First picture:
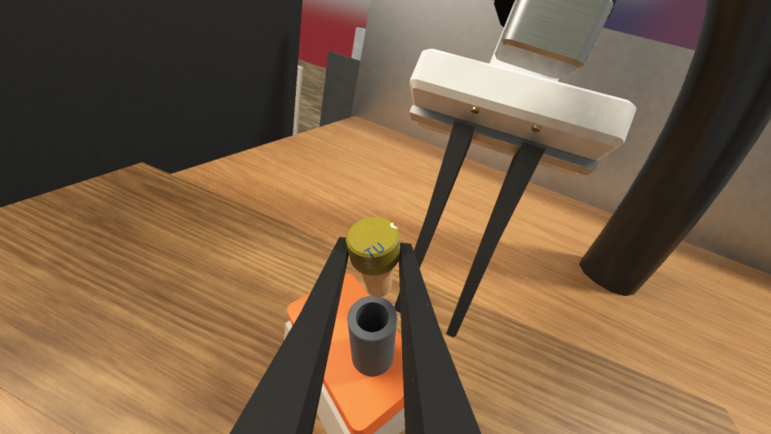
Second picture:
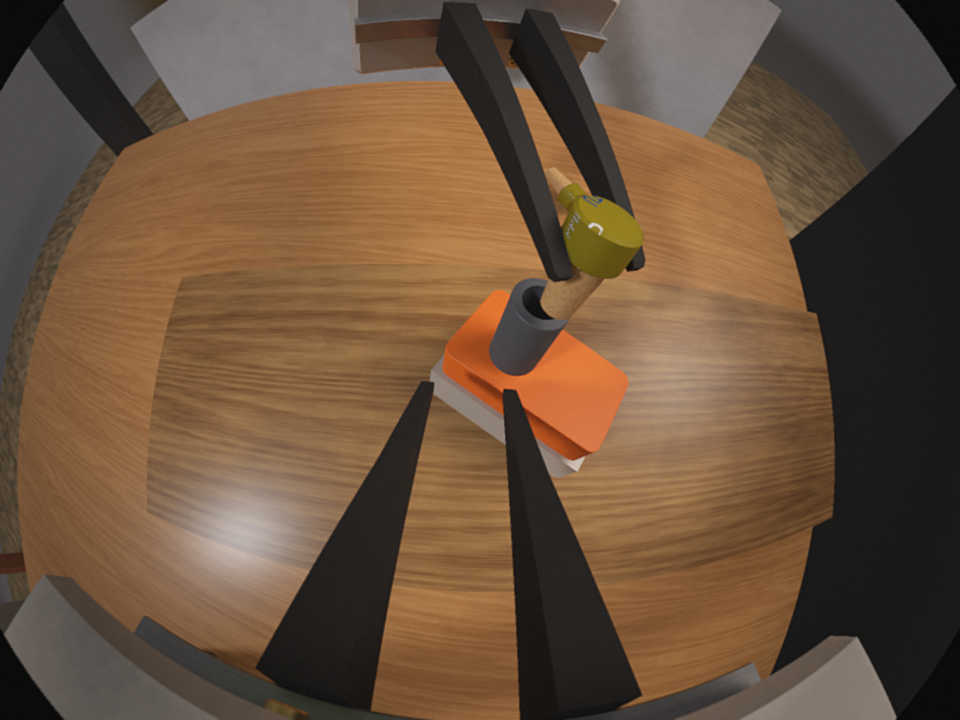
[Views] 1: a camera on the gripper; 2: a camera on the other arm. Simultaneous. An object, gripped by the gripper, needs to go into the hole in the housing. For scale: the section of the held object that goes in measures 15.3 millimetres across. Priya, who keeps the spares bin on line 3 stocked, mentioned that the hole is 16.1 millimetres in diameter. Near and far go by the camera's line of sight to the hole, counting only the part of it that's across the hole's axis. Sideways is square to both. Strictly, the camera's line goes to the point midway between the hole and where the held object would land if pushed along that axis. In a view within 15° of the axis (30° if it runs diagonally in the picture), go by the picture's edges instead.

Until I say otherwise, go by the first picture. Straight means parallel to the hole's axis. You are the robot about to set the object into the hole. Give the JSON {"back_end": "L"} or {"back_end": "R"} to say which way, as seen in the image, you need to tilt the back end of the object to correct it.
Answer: {"back_end": "R"}
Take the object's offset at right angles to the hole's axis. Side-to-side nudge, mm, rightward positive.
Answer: -3.3 mm
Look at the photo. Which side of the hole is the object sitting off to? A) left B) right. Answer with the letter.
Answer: B
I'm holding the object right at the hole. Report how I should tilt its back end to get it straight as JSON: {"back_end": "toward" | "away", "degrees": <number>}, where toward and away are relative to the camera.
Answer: {"back_end": "away", "degrees": 3}
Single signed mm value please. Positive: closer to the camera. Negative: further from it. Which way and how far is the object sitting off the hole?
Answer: -9.3
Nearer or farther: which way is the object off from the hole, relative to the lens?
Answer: Farther
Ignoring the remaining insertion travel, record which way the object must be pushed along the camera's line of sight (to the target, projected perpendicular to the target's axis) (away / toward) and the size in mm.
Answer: Toward, 9.3 mm
